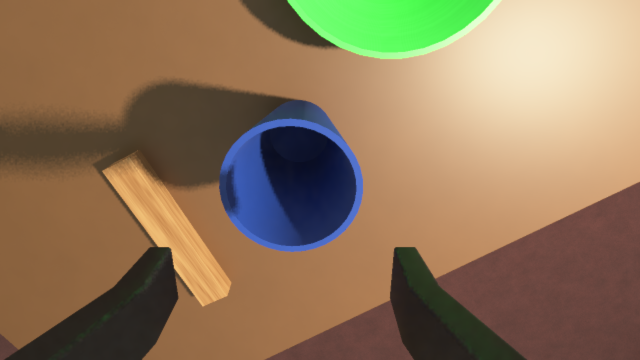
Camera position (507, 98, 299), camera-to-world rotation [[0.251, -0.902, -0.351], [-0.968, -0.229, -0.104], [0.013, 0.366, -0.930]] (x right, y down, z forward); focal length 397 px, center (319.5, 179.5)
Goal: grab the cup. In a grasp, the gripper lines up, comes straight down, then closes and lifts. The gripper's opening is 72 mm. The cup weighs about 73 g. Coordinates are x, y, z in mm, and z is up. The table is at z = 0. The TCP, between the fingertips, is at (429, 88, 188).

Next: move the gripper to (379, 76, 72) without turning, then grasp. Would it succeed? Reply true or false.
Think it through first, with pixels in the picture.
Open fingertips: (241, 237) and (352, 237)
Their height above the table: 72 mm
Way in: clear.
Between the pads: nothing. They close 4 mm to the side of it.
Answer: false
